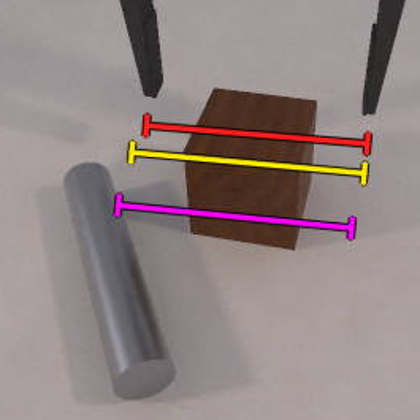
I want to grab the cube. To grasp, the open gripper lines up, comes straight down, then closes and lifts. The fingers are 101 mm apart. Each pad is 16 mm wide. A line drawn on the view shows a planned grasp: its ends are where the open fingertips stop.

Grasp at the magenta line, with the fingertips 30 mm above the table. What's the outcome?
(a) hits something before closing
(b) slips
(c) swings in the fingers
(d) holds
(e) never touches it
e
